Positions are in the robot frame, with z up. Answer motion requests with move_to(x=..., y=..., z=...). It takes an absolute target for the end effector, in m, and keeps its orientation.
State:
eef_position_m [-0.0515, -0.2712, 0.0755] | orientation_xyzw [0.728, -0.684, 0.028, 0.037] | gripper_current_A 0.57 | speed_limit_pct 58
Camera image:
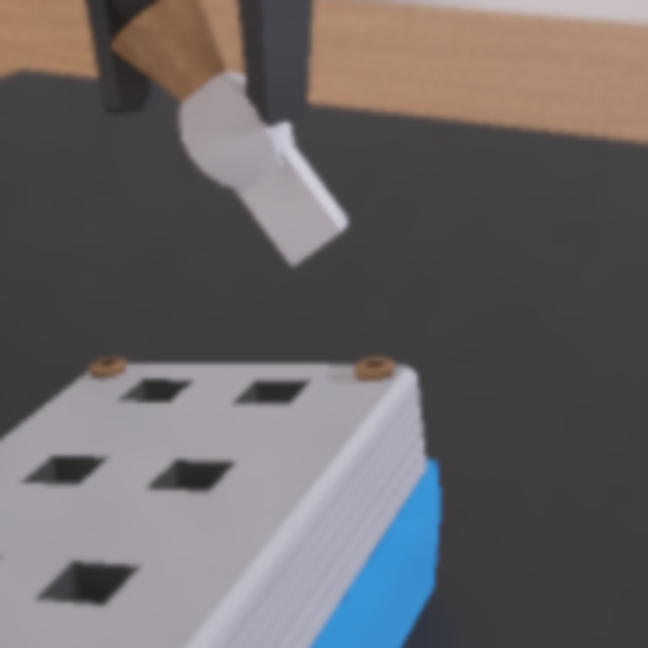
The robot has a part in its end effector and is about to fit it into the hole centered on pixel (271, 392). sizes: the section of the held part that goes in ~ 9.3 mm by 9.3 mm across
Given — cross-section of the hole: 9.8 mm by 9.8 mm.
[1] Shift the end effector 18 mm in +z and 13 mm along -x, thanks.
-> move_to(x=-0.0645, y=-0.2712, z=0.0935)
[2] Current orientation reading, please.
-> [0.728, -0.684, 0.028, 0.037]
